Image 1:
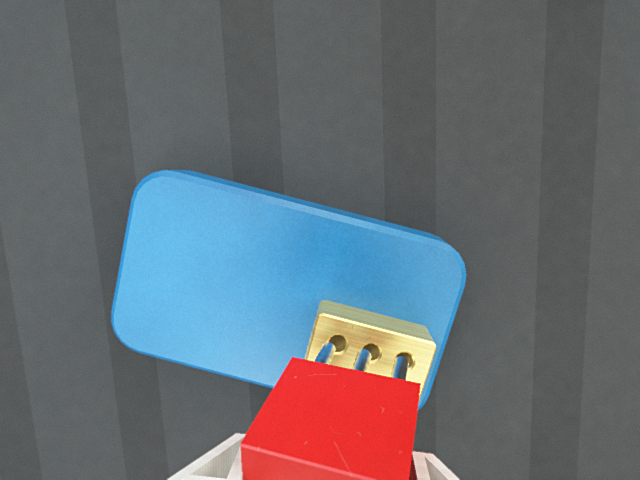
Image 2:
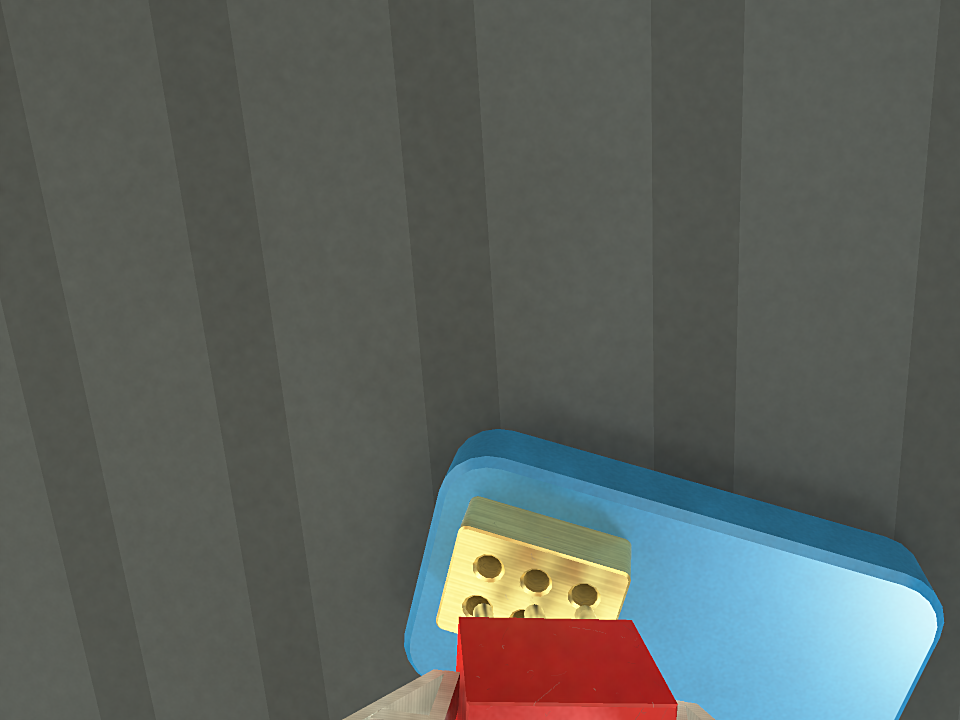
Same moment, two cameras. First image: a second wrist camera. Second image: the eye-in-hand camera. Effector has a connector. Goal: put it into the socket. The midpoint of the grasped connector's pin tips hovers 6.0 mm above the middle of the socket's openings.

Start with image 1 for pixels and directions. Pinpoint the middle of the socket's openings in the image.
[366, 368]

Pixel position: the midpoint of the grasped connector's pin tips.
[363, 370]

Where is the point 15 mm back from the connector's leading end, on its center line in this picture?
[347, 417]

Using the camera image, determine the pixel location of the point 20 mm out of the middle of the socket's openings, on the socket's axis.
[371, 416]

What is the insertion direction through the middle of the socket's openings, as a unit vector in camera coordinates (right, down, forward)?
[0.05, -0.17, 0.98]

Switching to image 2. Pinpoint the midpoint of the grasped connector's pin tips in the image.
[532, 637]

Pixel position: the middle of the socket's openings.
[530, 602]

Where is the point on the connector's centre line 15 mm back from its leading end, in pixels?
[545, 686]

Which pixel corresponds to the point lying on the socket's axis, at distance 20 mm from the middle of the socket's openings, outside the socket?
[513, 683]

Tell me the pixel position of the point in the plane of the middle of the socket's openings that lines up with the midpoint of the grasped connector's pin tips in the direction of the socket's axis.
[536, 615]

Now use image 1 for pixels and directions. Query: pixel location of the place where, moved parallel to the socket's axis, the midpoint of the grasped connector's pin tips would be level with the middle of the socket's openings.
[361, 359]

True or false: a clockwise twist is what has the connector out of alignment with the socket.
False

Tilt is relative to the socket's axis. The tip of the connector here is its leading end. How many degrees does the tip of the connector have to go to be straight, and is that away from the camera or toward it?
8.6°, away from the camera

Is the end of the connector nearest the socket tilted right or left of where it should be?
right

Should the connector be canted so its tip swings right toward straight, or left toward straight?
Left

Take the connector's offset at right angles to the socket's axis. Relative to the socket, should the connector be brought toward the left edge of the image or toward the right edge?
It should be brought toward the right edge.

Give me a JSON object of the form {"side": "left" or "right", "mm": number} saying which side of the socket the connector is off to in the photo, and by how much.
{"side": "left", "mm": 1}

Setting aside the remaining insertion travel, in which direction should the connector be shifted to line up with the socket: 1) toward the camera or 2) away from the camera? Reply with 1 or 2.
2

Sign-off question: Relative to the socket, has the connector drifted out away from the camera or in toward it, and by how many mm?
In toward the camera, 2 mm

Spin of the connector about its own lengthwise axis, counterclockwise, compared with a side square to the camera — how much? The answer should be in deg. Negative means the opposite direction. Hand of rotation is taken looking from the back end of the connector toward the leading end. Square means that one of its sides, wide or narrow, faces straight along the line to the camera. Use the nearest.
11.3
